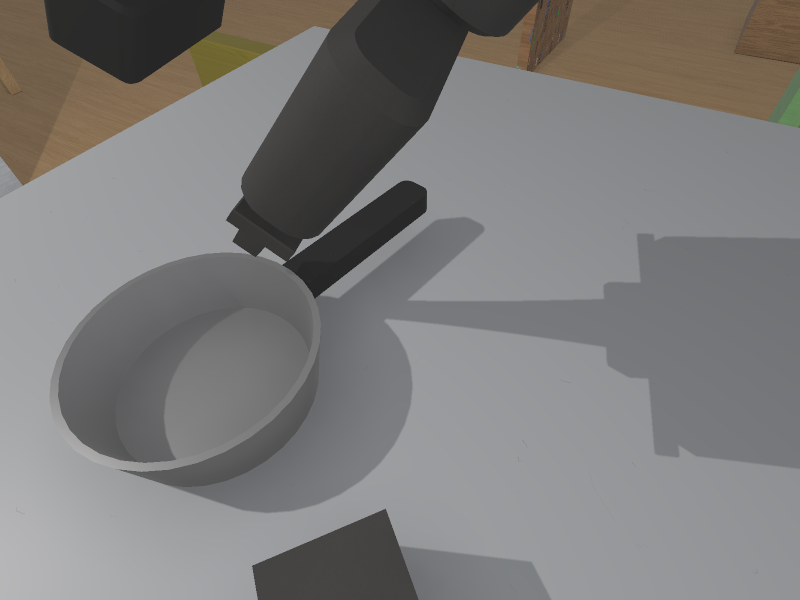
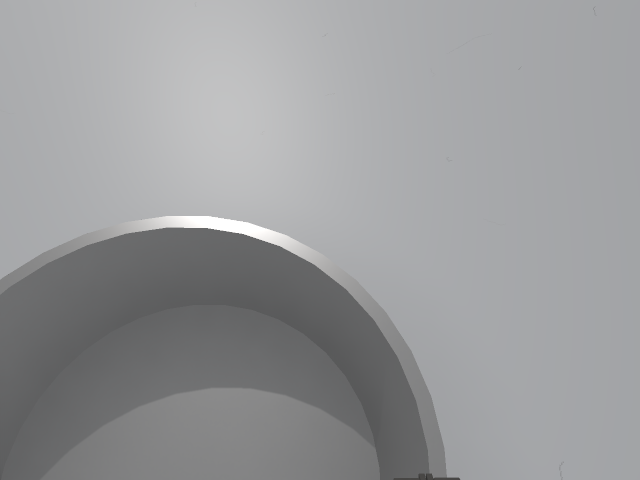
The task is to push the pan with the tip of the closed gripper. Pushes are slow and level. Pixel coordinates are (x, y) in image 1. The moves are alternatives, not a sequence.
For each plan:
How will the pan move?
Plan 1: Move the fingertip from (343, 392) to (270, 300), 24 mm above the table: It slides, and turns counterclockwise by about 35° (seen from above).
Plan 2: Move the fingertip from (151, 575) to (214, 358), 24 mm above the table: It slides along with almost no turn.
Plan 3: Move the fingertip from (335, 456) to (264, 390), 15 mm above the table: It slides along with almost no turn.
